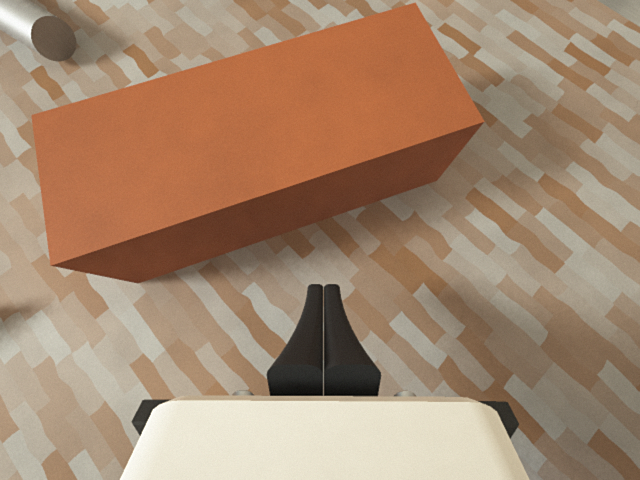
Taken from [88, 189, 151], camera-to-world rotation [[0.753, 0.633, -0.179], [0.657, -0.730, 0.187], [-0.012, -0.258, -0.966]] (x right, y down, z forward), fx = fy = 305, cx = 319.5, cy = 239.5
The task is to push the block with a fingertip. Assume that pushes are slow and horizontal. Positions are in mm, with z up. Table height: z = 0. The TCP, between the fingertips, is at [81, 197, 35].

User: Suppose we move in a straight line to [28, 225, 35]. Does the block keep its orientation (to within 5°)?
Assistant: Yes.

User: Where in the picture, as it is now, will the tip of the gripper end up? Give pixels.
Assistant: [272, 159]
